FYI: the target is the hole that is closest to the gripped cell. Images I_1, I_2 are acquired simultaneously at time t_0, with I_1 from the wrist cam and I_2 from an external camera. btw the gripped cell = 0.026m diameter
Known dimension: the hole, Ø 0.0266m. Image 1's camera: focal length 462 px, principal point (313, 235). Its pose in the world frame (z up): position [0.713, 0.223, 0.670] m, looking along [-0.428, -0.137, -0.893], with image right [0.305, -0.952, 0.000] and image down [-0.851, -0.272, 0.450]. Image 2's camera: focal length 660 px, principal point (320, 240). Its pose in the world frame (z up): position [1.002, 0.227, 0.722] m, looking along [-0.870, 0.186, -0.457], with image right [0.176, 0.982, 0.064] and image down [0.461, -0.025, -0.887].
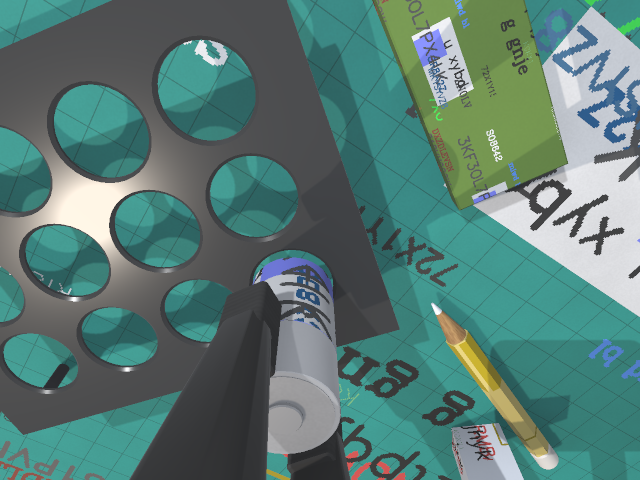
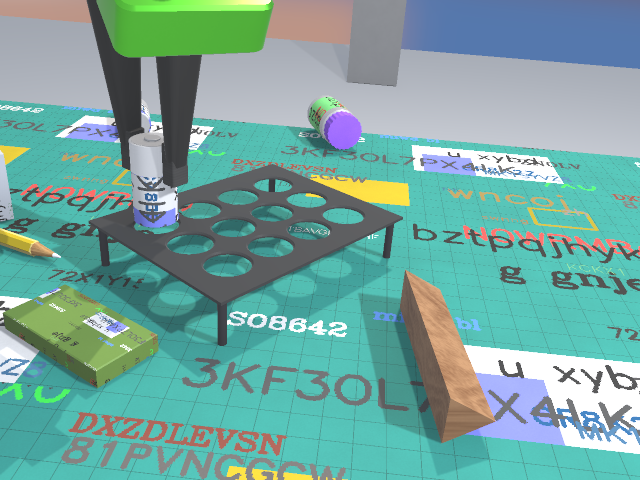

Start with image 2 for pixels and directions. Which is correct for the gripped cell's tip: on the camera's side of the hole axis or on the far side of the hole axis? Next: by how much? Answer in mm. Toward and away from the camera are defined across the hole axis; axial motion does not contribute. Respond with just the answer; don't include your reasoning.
Camera's side, 0.2 mm
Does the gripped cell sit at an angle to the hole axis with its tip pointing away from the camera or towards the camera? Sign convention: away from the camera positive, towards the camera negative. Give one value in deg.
0
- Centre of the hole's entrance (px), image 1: (292, 286)
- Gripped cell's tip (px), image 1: (292, 291)
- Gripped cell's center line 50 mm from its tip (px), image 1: (283, 416)
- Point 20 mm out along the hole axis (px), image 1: (290, 324)
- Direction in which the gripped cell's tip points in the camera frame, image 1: [0.00, -0.45, 0.89]
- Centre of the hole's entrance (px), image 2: (156, 223)
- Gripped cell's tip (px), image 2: (156, 218)
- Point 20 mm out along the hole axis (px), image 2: (155, 193)
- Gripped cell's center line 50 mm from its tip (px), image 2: (152, 139)
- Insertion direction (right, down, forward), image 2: [-0.06, 0.89, 0.46]
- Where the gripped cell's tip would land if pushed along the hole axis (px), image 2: (156, 223)
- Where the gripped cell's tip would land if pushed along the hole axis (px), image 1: (292, 286)
